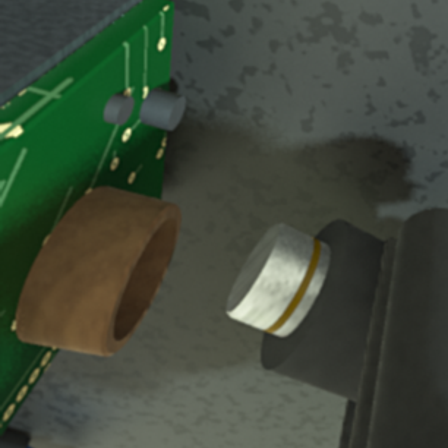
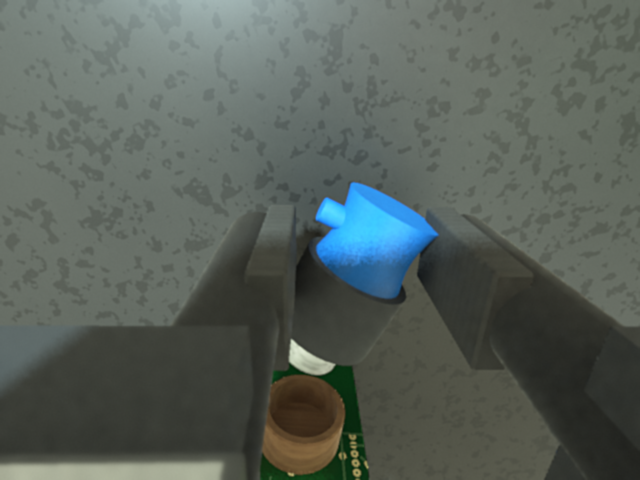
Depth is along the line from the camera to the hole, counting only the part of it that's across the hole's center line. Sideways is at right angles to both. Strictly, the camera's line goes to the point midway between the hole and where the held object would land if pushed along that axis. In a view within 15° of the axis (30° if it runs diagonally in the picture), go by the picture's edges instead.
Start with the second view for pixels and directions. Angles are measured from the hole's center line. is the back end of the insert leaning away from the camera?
yes
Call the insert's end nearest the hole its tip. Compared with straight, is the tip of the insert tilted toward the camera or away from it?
The tip is tilted 2° toward the camera.
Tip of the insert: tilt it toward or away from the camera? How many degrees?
Away, 2°
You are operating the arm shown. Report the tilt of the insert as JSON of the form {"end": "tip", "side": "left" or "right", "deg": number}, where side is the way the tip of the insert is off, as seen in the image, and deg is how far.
{"end": "tip", "side": "left", "deg": 19}
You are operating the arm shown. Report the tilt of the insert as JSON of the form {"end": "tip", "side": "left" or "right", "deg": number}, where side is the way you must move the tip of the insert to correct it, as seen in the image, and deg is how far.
{"end": "tip", "side": "right", "deg": 19}
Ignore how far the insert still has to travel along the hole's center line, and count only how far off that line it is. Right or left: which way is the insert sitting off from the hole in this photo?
left
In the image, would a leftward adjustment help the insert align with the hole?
No
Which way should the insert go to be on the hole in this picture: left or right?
right
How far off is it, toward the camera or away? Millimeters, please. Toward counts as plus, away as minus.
-4.6 mm
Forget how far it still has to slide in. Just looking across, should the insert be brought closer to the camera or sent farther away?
closer
